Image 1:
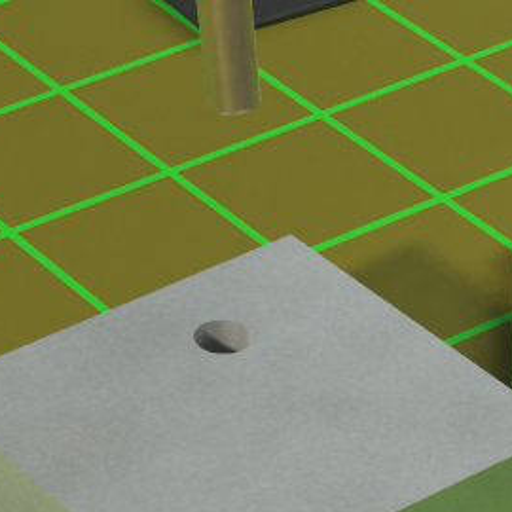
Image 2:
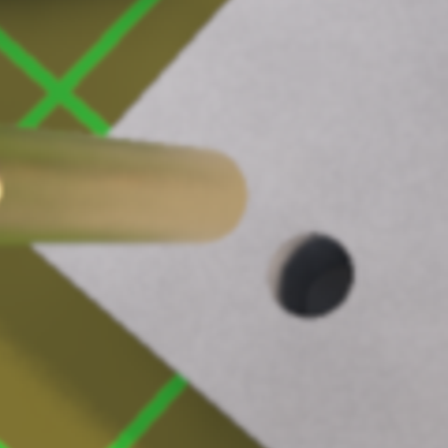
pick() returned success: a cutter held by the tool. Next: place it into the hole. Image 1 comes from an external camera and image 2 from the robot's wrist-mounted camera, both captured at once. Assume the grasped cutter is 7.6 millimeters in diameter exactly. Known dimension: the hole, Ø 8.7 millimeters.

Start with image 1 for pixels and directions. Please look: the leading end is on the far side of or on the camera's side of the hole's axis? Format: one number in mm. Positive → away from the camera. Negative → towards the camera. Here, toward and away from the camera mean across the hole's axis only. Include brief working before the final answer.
Image 1: leading end at (235, 108), hole at (222, 336)
Image 2: leading end at (206, 195), hole at (311, 275)
Let g be the gap along the axis, d the offset away from image 1's camera, and s the offset to the right in image 1
s ≈ 0.6 mm
In image 1 it looks 31.8 mm out along the axis: 0.82 g + 0.57 d = 31.8
In image 2 it looks 0.7 mm across the axis (down is positive): 0.79 d - 0.62 s = 0.7
Solving: g = 37.8 mm, d = 1.4 mm
Answer: 1.4
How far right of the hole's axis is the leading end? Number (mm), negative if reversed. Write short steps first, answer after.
Leading end at (235, 108), hole at (222, 336)
Gap along the axis ≈ 37.9 mm
Pushed straight in, it lands at (226, 331)
Its miss has a component of 3.8 px right
Scale that way ≈ 6.8 px/mm
Offset = 3.8 / 6.8 = 0.6 mm
Answer: 0.6
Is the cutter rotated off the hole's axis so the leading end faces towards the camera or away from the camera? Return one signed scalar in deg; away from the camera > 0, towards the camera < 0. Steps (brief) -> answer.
If it were straight, the cutter would be seen about 59° from end-on
It's seen about 72° from end-on
Its back end leans 72 - 59 = 13° away from the camera, so its leading end points towards the camera
Answer: -13
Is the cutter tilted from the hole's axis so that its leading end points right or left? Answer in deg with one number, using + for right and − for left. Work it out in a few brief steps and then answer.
Leading end at (235, 108)
10 mm back along its center line: (227, 38)
If it were straight, that would be at (237, 45)
The difference has a component of 9.7 px left
At about 7.27 px/mm, that's 9.7 / 7.27 = 1.3 mm
Its back end leans asin(1.3 / 10) = 7° that way, so its leading end points right
Answer: 7
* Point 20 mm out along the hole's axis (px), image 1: (226, 221)
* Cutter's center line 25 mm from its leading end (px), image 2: (43, 187)
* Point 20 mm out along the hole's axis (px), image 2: (270, 239)
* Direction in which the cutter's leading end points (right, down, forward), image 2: [0.20, 0.05, 0.98]
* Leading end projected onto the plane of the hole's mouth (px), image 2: (296, 272)
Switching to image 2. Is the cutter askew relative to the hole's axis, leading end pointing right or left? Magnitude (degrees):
Right, 11°
